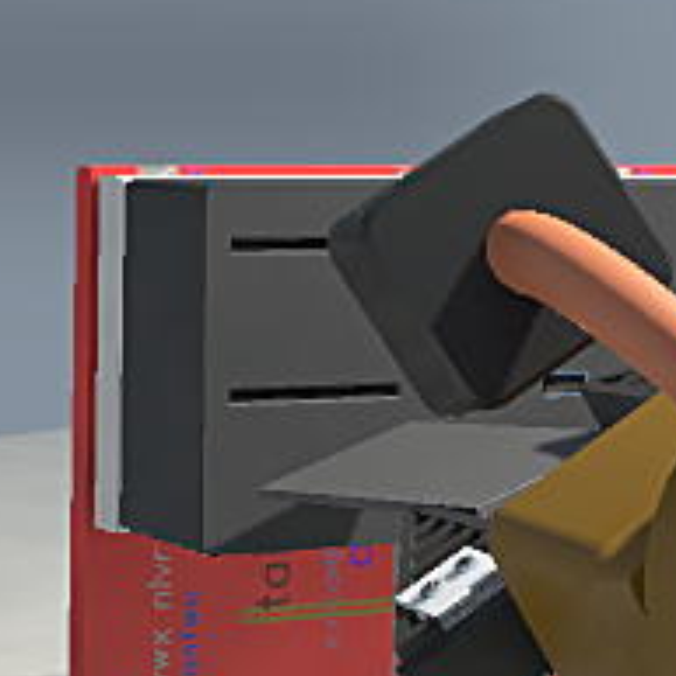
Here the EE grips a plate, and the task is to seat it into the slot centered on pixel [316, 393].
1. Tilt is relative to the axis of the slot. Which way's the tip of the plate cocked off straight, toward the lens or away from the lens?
Toward
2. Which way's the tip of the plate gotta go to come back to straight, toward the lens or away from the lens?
Away
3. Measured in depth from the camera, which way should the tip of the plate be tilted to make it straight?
Away from the camera
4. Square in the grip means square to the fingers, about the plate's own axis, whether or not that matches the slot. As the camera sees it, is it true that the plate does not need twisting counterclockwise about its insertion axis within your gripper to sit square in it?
No
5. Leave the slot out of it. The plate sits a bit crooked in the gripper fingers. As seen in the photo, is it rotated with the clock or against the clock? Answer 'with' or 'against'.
with
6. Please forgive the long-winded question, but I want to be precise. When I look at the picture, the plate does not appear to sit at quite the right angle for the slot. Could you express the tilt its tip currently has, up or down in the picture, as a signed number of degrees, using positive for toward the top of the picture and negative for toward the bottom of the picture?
-5°
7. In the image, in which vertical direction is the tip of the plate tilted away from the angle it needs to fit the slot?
Down
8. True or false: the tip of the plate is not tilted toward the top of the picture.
True
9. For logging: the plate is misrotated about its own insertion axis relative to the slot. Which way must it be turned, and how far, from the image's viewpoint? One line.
clockwise 17 degrees
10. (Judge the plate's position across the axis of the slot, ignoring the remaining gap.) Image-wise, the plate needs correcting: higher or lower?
Higher
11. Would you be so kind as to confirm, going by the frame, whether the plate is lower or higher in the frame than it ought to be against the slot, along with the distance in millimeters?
Lower, 13.3 mm
